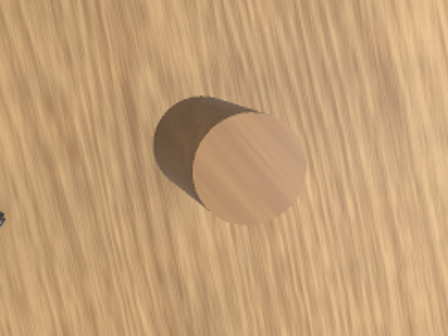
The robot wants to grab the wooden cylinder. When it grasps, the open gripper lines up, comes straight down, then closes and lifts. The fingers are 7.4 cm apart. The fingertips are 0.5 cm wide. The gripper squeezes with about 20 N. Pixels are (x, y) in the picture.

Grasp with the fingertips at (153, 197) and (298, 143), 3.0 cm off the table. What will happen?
It's held firmly, and lifts cleanly.
